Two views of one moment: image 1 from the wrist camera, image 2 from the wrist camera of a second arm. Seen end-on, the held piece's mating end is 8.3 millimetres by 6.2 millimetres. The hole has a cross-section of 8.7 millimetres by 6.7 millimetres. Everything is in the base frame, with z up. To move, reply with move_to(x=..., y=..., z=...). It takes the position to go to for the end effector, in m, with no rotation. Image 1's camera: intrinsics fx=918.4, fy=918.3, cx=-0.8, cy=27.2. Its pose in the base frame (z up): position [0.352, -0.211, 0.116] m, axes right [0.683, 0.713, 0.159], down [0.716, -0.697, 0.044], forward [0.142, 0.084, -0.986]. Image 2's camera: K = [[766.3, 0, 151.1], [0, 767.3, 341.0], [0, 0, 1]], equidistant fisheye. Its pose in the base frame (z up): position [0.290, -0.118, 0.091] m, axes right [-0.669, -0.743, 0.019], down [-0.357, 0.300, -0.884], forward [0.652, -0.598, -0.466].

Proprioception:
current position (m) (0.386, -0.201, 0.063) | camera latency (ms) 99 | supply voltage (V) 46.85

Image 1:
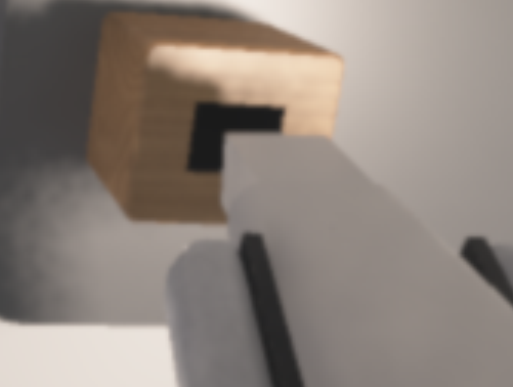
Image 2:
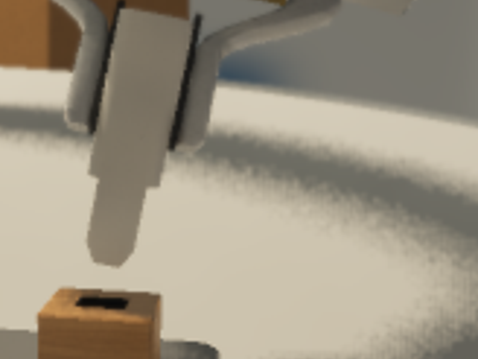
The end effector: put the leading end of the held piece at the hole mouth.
move_to(x=0.387, y=-0.200, z=0.055)

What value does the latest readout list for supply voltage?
46.85 V

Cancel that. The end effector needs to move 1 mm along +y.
move_to(x=0.386, y=-0.200, z=0.063)
